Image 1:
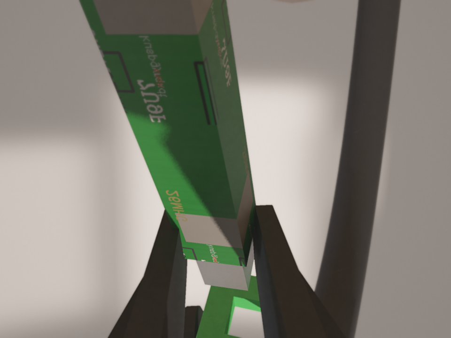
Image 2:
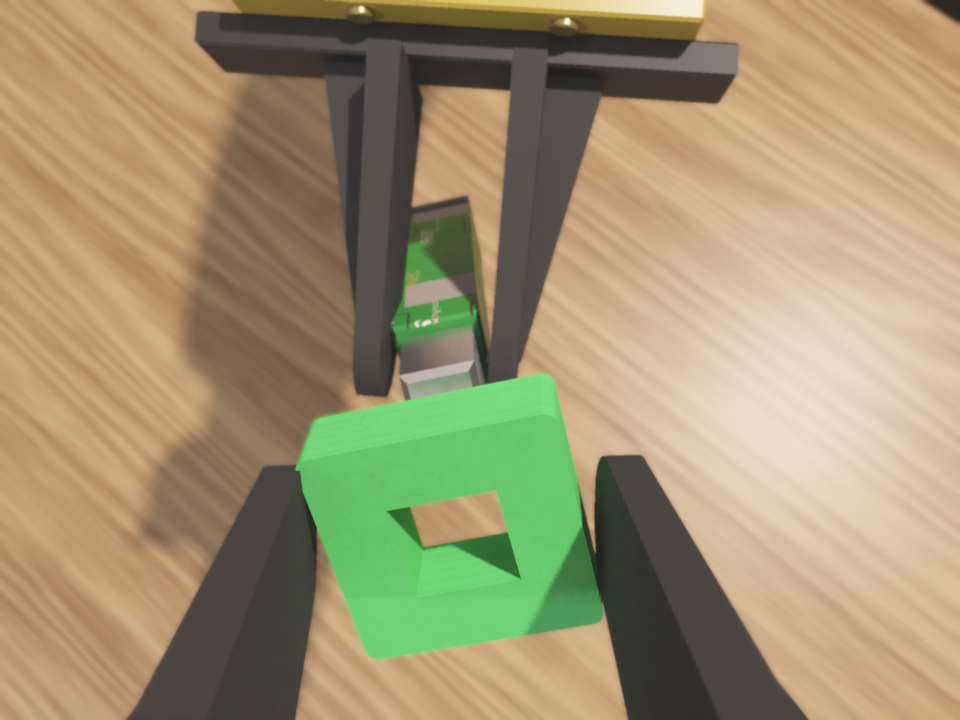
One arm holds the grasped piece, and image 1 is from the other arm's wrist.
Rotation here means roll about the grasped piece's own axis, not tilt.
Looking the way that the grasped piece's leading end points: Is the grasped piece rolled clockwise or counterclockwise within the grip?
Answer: counterclockwise
